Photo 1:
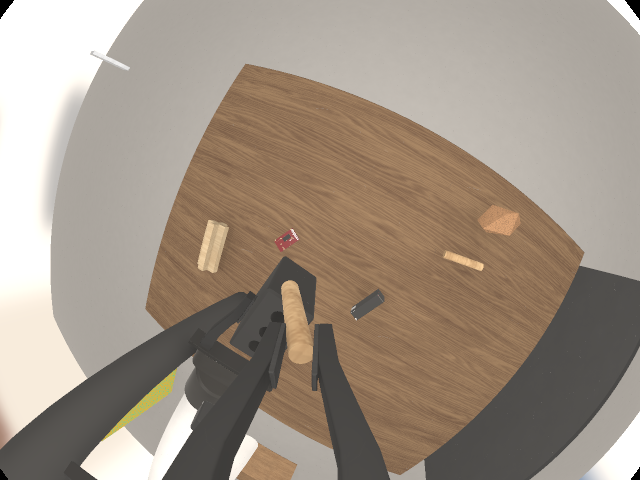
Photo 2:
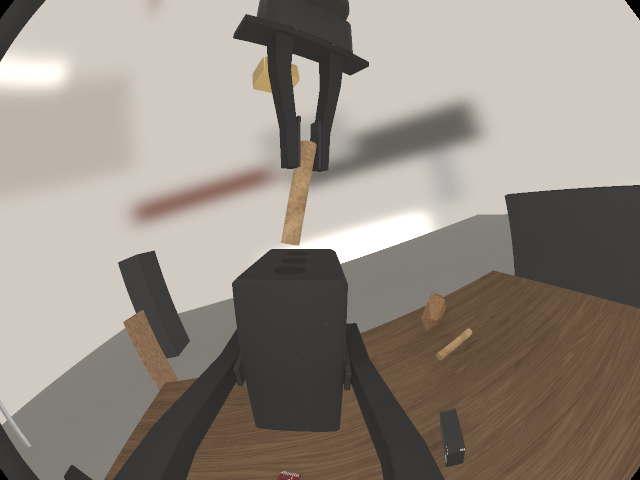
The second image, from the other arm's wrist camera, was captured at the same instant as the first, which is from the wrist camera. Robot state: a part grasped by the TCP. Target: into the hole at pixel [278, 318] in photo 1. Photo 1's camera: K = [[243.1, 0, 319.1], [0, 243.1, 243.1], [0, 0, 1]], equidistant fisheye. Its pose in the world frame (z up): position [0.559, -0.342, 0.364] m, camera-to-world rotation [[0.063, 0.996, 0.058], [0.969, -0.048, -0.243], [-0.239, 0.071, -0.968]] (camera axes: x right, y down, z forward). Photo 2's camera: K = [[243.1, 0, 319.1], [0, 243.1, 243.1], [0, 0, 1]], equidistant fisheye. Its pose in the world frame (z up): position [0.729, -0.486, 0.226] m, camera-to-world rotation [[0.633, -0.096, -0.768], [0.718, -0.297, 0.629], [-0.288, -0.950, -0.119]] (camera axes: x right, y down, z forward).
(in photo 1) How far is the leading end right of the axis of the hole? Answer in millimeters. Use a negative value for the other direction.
1.4

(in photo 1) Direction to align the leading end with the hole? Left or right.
Left

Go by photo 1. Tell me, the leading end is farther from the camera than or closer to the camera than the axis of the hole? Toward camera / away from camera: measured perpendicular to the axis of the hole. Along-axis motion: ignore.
Closer

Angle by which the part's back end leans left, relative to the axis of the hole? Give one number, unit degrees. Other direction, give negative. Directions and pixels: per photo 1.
-11

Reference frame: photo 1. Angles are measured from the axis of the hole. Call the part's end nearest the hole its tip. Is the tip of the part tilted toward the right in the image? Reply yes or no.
no

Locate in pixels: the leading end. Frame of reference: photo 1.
(289, 288)

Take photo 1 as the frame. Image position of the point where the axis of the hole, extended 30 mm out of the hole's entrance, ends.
(271, 343)

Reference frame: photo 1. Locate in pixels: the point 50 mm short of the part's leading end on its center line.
(297, 330)

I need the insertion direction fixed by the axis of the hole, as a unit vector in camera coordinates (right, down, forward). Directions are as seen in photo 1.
[0.02, -0.26, 0.97]

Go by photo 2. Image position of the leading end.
(290, 244)

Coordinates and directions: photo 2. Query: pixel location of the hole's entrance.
(297, 253)

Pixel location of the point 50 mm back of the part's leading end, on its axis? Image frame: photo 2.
(303, 168)

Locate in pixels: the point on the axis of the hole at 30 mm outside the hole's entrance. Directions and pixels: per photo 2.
(297, 197)

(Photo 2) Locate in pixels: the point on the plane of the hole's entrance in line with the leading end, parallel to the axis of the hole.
(290, 246)

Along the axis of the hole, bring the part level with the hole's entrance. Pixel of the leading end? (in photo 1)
(290, 287)
